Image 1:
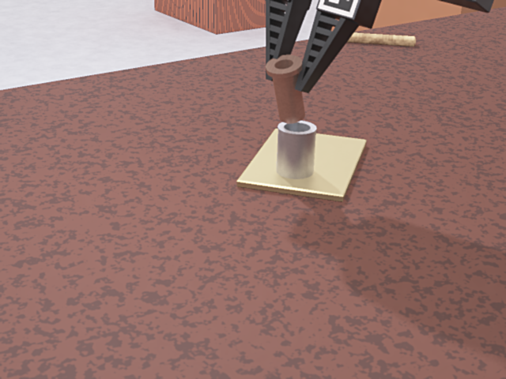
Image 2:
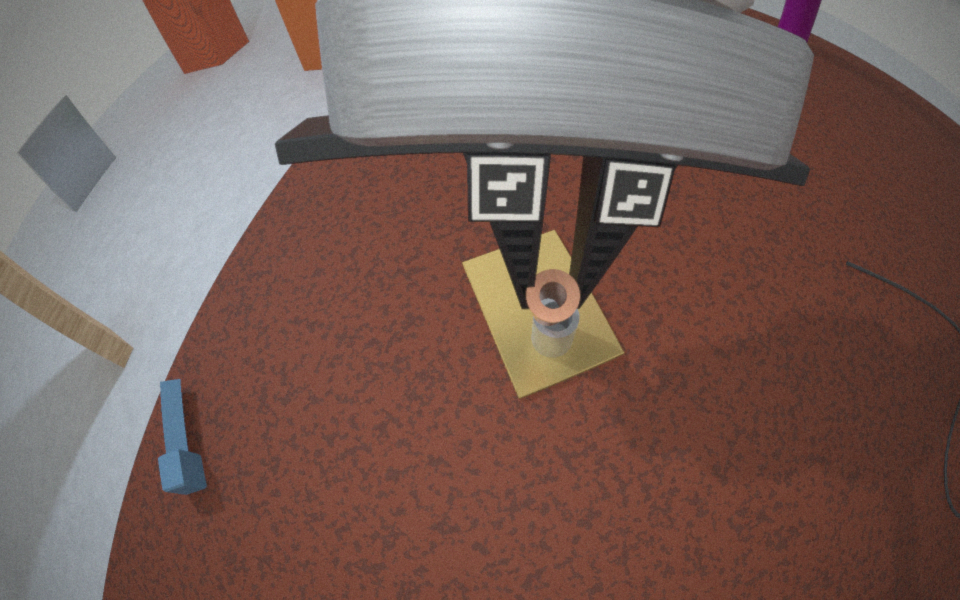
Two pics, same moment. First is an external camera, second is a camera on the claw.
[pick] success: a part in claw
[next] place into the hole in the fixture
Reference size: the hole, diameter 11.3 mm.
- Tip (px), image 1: (292, 116)
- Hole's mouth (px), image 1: (297, 127)
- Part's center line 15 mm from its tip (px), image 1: (287, 85)
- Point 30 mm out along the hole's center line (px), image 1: (301, 56)
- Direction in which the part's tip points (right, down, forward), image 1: [0.17, 0.77, 0.61]
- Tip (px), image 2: (548, 309)
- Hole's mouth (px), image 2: (556, 316)
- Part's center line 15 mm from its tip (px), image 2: (550, 301)
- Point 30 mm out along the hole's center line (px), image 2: (564, 269)
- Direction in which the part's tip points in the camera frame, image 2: [0.11, 0.18, 0.98]
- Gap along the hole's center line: 3.9 mm
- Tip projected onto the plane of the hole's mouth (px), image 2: (547, 314)
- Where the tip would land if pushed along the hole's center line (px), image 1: (291, 125)
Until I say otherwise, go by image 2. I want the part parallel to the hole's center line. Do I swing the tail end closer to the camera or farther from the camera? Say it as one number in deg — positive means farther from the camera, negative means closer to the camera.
17
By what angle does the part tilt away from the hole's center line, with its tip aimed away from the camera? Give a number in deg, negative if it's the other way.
17
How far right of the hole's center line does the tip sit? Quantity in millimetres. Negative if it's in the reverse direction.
-3.1
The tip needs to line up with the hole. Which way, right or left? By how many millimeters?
3.1 mm right
